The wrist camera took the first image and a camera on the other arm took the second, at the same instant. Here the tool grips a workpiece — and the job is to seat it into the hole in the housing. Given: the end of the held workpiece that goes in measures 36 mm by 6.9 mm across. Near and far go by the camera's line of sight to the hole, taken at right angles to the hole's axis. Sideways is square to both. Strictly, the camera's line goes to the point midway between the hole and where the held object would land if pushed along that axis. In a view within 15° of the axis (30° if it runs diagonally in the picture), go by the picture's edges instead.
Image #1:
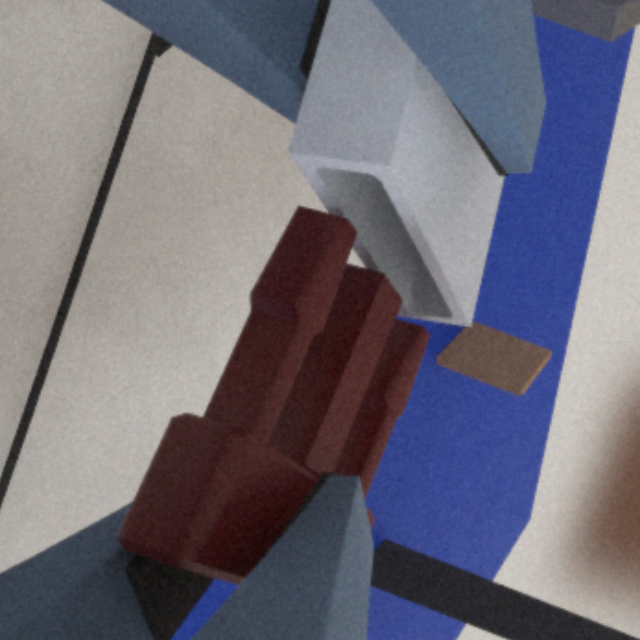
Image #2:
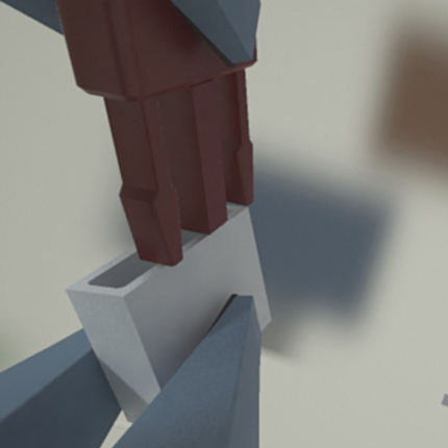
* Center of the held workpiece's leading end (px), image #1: (372, 279)
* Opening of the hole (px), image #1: (394, 254)
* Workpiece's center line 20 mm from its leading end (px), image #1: (316, 411)
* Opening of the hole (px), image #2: (170, 241)
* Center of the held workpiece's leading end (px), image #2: (203, 226)
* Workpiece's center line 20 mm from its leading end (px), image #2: (190, 126)
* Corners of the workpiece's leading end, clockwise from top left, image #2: (137, 259), (226, 194), (255, 200), (173, 267)
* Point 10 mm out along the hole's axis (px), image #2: (155, 193)
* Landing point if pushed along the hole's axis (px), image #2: (205, 233)
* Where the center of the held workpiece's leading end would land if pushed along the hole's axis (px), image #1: (374, 269)
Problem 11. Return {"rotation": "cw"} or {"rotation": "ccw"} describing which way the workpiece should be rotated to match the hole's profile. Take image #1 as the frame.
{"rotation": "cw"}
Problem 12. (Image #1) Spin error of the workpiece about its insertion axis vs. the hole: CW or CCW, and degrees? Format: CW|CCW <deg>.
CCW 3
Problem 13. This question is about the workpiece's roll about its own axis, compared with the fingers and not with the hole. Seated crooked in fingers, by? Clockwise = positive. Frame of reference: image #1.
-3°
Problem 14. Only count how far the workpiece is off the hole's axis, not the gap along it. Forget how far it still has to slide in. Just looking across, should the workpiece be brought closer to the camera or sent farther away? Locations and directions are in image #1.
closer
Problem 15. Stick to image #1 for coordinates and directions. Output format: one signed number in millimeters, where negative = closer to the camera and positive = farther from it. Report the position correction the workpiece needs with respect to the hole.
-6.5
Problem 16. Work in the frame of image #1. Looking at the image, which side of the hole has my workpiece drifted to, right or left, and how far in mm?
Left, 2.0 mm
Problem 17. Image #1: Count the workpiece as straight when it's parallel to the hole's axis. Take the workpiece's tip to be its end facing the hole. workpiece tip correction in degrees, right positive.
-8
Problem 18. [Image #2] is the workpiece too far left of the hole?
no
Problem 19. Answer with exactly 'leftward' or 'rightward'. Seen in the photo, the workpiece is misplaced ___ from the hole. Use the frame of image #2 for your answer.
rightward
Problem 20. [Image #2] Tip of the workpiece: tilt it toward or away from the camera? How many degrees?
Toward, 5°
